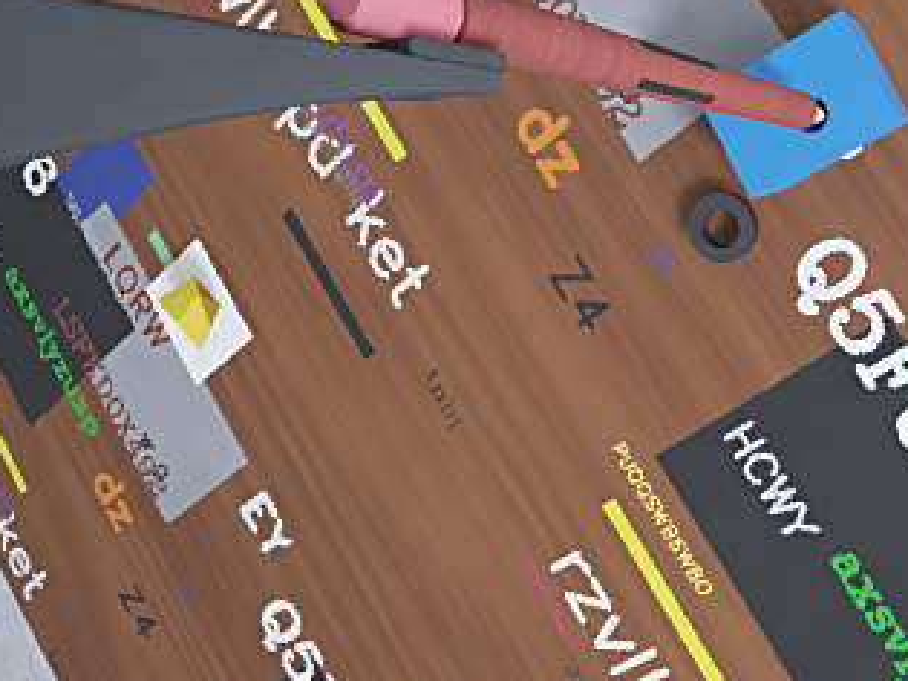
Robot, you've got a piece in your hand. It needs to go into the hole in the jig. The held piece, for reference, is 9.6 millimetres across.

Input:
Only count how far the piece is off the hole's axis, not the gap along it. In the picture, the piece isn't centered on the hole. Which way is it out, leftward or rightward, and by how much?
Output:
Rightward, 5.4 mm

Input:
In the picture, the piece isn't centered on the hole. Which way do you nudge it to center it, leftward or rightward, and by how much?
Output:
Leftward, 5.4 mm

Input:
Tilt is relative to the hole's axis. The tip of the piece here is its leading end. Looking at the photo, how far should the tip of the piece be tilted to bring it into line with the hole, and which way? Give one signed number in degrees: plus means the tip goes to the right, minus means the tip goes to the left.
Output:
-10.4°

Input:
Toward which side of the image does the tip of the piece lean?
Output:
Right

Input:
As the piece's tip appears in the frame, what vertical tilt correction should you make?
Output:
Tip tilted up

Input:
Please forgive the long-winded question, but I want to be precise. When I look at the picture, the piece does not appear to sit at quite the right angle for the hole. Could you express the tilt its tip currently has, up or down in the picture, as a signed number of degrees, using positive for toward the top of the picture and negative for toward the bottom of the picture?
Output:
-4.3°
